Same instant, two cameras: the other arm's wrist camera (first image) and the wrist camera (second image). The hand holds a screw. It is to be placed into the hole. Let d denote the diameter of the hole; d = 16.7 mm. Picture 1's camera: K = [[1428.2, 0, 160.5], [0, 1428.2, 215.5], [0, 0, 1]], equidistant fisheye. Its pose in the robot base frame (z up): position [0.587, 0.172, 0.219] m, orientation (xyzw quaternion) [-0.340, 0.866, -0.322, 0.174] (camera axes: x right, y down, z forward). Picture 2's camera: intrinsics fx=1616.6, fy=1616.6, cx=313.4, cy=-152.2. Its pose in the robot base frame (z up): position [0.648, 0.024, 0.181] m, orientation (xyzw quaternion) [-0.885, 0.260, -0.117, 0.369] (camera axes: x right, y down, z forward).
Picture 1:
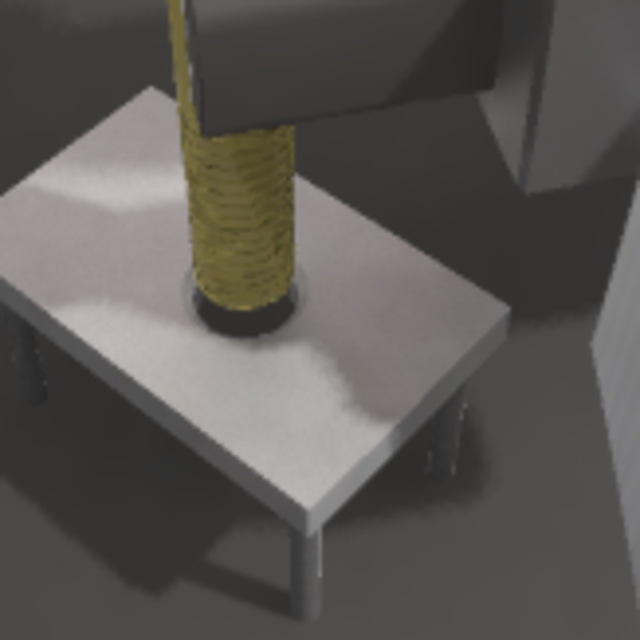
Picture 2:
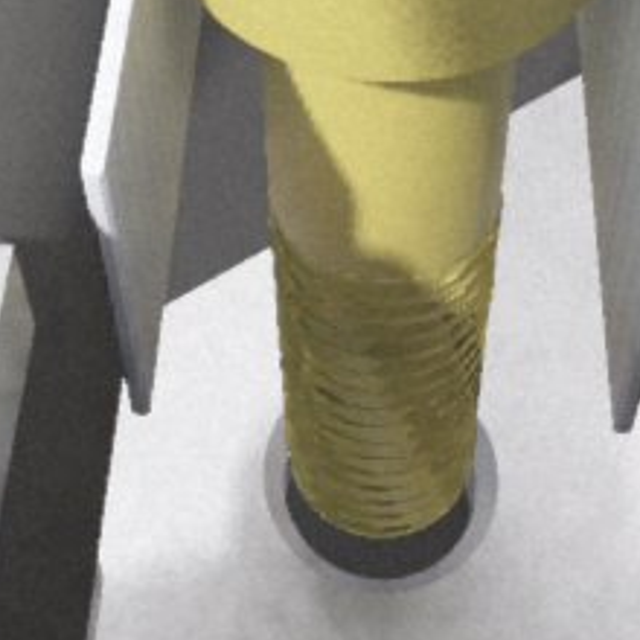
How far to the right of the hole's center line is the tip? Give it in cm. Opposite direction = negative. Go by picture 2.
0.0
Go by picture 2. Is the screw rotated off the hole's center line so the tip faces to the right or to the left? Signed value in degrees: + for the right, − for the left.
2
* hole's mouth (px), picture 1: [245, 289]
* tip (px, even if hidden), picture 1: [244, 271]
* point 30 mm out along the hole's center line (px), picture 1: [236, 154]
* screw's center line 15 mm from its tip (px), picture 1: [241, 207]
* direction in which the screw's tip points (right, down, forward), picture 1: [0.08, 0.65, 0.75]
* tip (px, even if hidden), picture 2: [379, 447]
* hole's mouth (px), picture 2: [380, 472]
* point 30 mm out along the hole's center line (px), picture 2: [398, 289]
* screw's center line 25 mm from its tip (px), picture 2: [382, 290]
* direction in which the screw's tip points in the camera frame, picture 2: [0.02, 0.72, 0.70]
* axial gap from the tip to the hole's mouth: 0.5 cm
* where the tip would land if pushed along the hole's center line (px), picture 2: [377, 472]
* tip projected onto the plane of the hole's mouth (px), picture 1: [245, 291]
